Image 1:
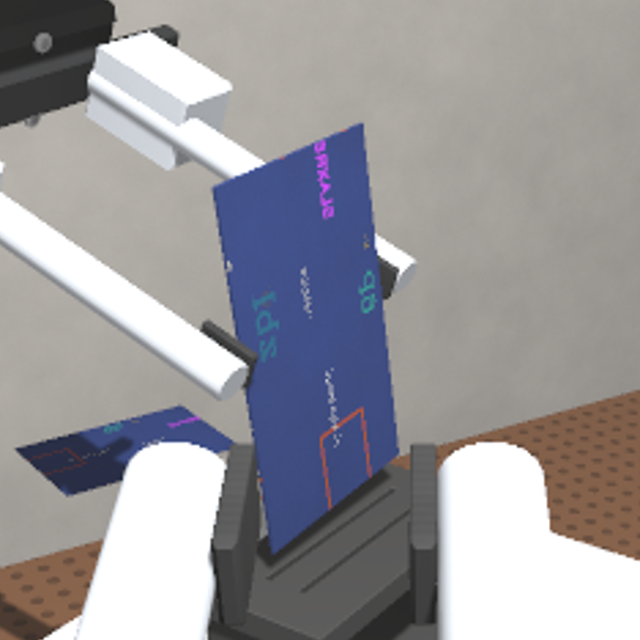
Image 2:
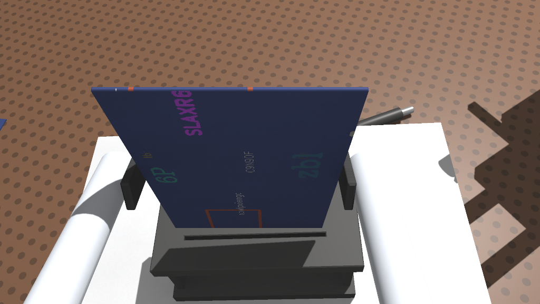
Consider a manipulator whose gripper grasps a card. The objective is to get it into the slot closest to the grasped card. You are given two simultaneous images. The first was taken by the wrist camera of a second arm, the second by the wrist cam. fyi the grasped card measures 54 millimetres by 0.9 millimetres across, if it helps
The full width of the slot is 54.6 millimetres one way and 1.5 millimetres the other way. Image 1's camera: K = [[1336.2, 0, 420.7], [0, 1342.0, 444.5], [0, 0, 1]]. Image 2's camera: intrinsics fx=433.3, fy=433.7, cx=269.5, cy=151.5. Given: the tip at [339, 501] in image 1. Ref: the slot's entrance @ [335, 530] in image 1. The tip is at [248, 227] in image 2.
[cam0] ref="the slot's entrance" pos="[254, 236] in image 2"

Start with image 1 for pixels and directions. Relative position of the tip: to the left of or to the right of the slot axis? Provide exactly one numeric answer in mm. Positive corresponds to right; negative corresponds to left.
0.9
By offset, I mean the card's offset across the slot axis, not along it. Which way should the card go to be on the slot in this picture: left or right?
left
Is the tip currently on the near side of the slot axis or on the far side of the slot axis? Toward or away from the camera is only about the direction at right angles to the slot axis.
far side
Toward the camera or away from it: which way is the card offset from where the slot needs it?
Away
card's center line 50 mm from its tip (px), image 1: [313, 308]
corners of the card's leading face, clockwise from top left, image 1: [274, 550], [393, 456], [396, 456], [278, 551]
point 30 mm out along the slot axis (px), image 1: [336, 420]
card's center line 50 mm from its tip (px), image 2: [240, 168]
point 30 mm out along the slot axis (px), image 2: [244, 199]
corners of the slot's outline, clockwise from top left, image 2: [186, 236], [323, 232], [323, 236], [185, 239]
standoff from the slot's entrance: 7.8 mm
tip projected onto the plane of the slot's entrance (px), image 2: [251, 235]
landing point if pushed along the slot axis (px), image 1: [338, 528]
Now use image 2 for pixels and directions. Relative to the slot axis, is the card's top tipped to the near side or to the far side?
near side
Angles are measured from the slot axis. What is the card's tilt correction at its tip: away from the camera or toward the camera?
The tip needs 7° toward the camera.
